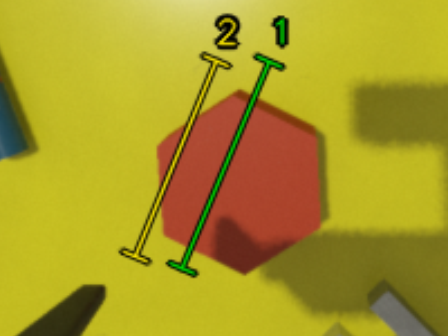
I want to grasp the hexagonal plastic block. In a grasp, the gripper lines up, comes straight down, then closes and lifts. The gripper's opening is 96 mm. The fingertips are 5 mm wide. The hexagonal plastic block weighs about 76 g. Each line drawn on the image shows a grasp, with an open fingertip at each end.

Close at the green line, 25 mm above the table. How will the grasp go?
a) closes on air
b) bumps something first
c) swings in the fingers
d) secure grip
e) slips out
a
